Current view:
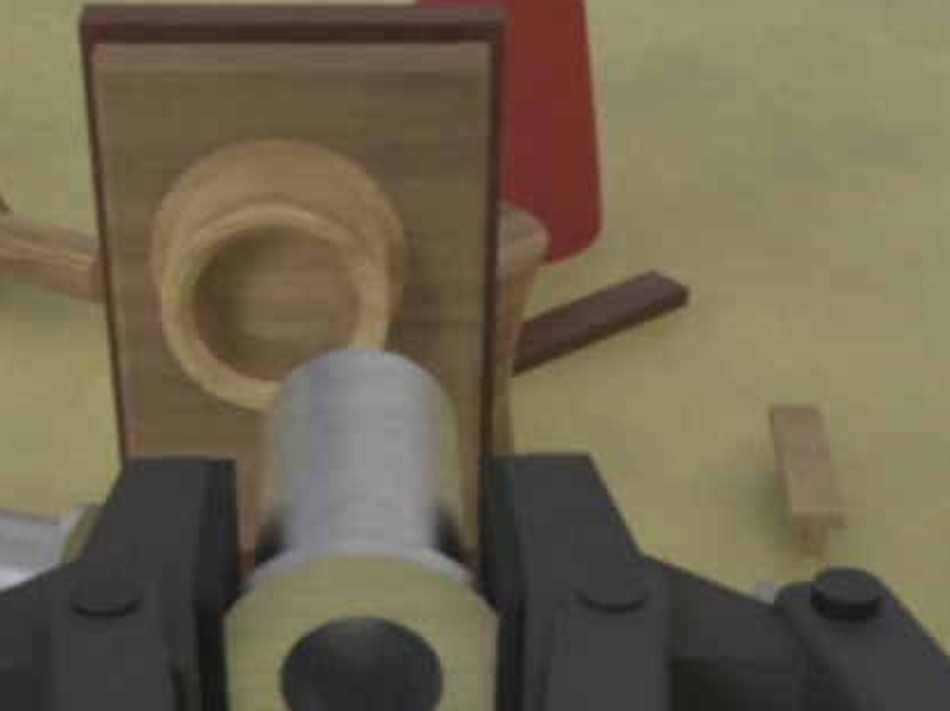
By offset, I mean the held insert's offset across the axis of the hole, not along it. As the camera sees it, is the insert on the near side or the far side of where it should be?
the near side
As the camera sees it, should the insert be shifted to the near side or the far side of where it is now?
the far side
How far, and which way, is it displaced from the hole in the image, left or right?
7.8 mm right
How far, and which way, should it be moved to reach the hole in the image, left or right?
7.8 mm left
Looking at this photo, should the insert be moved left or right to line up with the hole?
It should be moved left.
